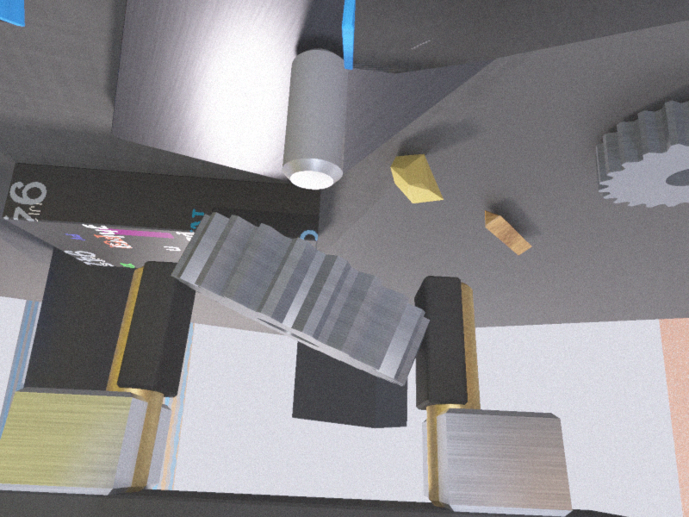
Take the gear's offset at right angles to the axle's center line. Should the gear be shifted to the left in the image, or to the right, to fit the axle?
It should be shifted to the left.

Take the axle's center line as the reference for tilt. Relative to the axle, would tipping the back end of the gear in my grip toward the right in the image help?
Yes

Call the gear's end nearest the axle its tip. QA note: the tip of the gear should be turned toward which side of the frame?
Left

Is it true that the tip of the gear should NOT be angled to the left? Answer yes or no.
no

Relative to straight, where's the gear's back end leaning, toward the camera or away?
It's leaning away from the camera.

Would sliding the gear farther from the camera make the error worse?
Yes
